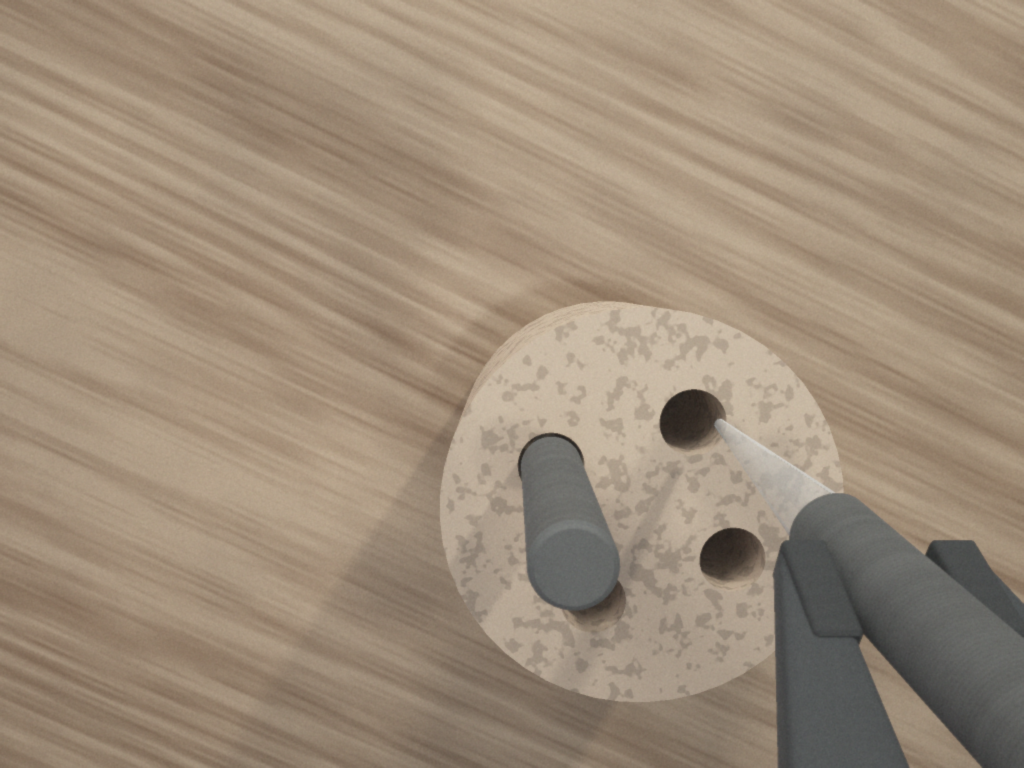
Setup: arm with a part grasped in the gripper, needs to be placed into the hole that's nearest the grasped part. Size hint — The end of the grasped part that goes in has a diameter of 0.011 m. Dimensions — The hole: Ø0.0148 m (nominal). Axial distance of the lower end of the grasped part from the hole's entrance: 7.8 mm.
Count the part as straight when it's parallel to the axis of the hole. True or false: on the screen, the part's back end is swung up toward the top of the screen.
False
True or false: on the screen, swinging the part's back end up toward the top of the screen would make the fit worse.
False
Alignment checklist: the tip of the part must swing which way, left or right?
right
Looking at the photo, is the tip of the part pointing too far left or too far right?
It's pointing too far left.
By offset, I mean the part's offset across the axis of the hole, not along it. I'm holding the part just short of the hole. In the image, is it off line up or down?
up
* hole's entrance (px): [693, 422]
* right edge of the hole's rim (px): [726, 422]
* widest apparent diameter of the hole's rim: 68 px
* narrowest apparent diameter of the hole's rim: 65 px
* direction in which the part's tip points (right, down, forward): [-0.13, -0.31, 0.94]
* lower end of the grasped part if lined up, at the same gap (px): [701, 428]
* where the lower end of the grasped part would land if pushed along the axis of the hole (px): [710, 418]
